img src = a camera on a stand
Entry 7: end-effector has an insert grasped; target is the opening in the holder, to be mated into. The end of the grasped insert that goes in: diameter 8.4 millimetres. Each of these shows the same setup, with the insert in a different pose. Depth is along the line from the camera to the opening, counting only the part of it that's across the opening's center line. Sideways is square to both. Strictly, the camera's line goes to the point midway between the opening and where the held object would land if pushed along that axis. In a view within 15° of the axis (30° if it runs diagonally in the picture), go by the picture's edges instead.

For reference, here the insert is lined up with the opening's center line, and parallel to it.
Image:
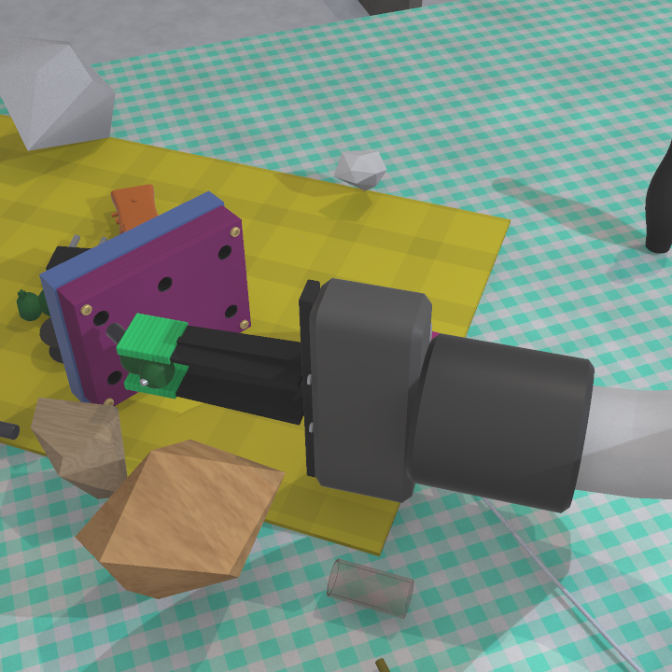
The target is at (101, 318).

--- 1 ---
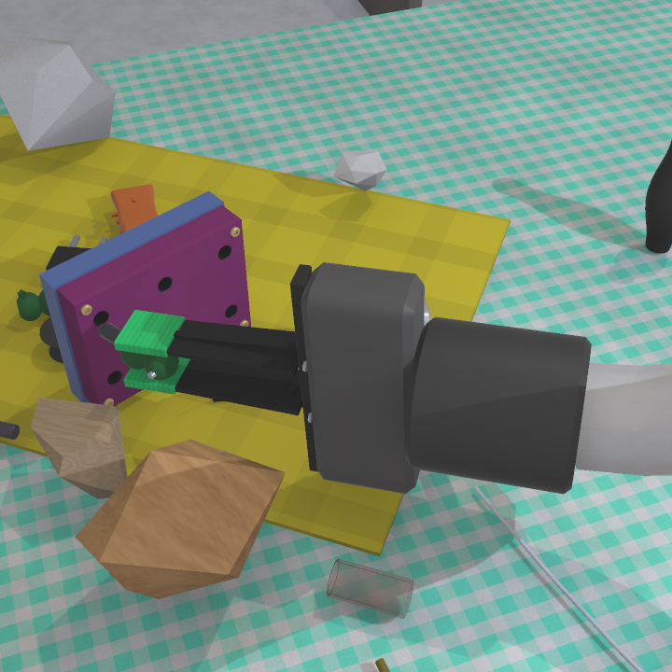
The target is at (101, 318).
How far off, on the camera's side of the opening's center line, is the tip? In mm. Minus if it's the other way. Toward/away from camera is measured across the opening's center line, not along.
1.6

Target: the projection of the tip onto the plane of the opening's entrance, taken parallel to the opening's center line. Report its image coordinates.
(95, 320)

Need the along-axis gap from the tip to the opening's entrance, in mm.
8.8 mm

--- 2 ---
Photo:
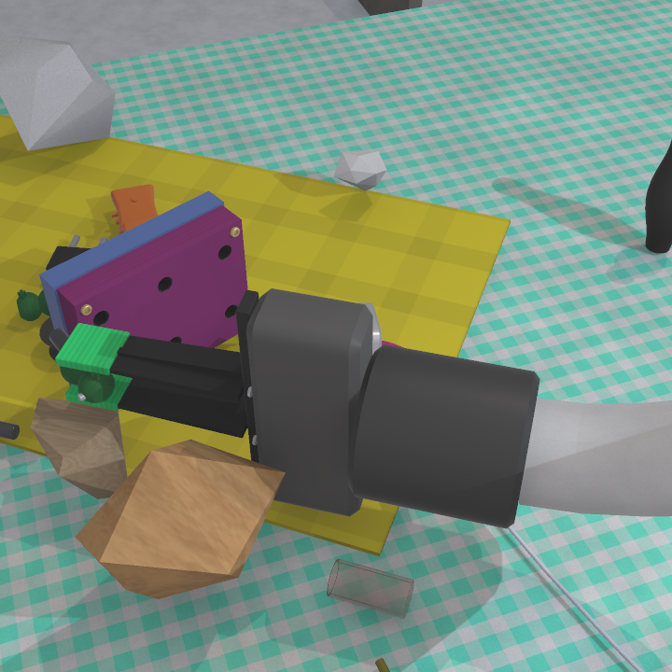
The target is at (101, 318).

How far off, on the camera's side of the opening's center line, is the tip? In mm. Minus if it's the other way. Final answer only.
16.2

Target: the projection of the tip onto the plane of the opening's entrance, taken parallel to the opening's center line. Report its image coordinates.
(54, 332)

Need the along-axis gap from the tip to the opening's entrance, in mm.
1.7 mm

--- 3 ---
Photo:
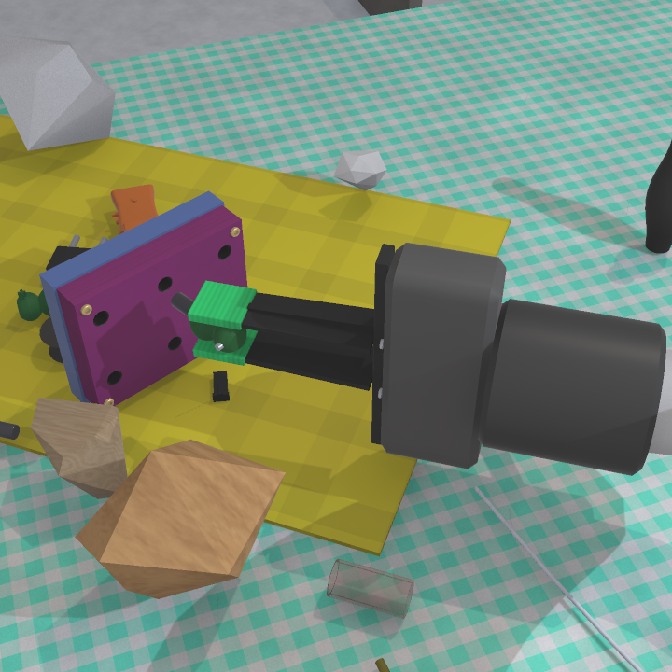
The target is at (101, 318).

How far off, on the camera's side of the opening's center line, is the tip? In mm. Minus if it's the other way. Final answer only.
-7.6

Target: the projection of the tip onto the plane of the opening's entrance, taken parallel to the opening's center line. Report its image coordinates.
(152, 278)

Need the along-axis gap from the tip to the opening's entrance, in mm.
22.4 mm

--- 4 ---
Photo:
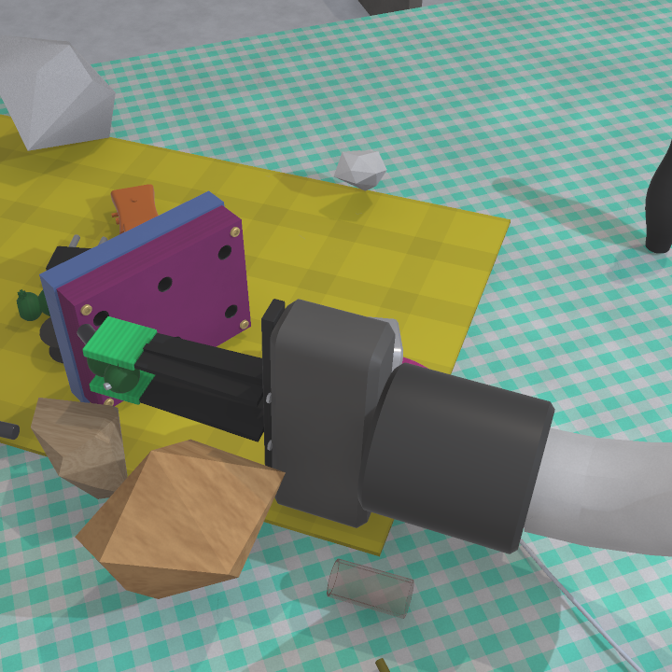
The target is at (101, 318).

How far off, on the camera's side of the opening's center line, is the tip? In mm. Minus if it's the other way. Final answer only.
3.2

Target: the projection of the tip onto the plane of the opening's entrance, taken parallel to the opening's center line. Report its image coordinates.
(83, 329)

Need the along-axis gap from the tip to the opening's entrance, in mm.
0.5 mm

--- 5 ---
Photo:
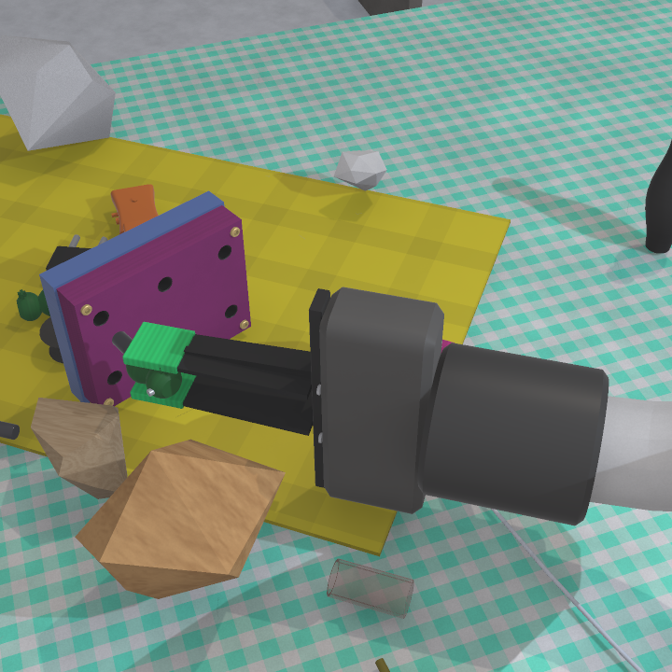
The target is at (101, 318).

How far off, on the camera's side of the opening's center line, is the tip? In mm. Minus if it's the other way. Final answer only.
2.5

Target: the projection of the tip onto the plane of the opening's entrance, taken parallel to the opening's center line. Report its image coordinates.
(97, 317)

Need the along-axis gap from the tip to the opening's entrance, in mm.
20.4 mm

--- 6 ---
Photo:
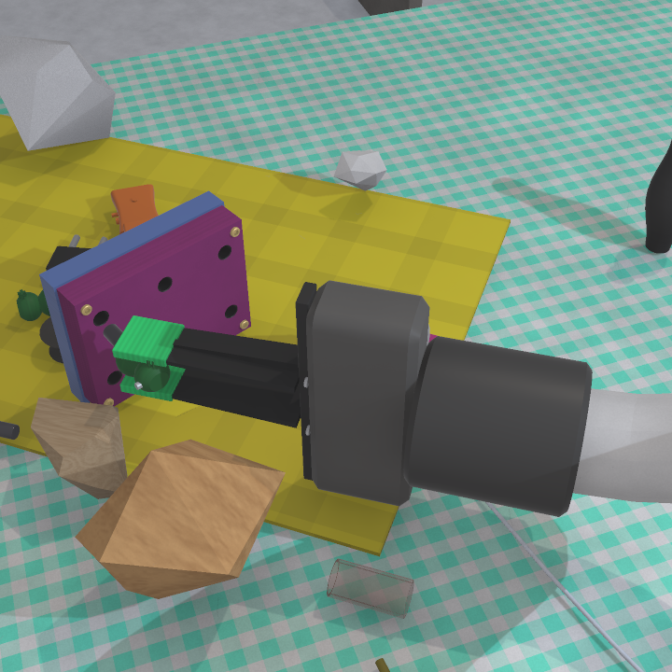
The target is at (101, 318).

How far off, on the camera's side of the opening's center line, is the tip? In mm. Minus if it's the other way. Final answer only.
1.9

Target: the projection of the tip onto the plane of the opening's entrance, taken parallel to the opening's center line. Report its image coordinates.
(97, 318)

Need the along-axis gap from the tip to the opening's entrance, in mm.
12.1 mm

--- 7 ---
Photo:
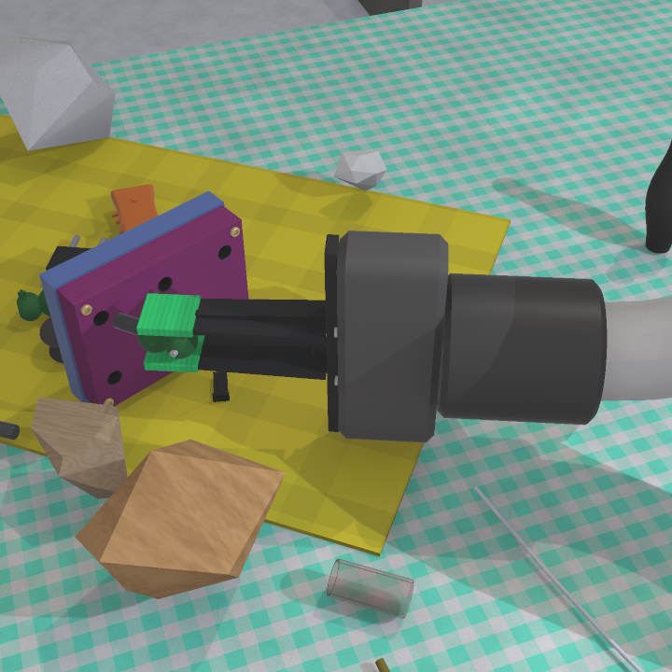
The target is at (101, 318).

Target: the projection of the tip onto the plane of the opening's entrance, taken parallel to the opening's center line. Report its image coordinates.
(107, 311)

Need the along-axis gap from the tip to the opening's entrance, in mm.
9.4 mm
